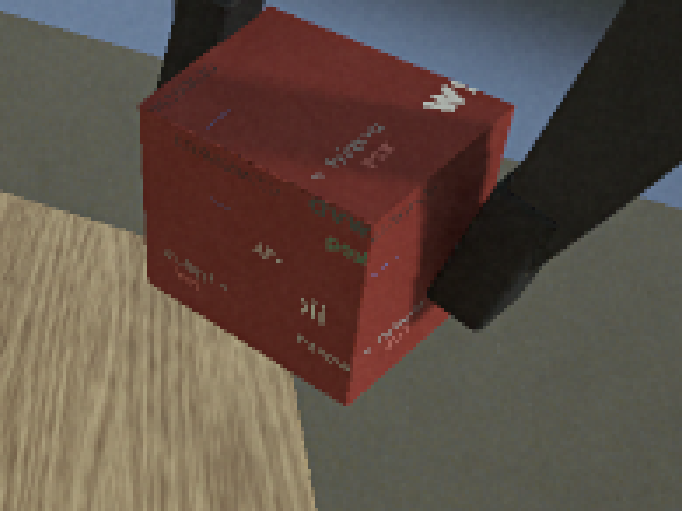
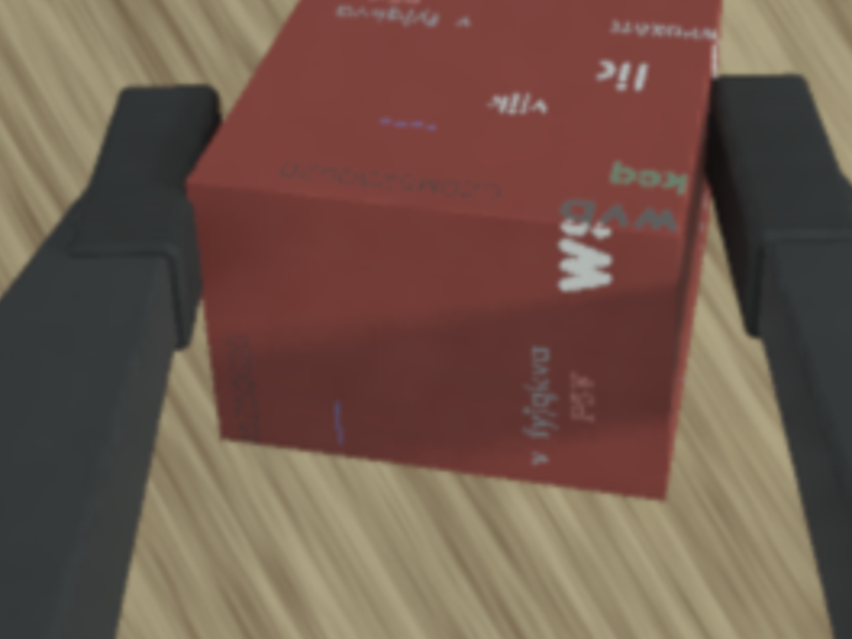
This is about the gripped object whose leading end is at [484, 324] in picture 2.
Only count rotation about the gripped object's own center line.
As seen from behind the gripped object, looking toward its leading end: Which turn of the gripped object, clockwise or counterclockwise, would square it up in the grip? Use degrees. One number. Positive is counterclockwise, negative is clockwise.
13
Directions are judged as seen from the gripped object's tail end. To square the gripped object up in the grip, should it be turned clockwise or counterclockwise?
Counterclockwise
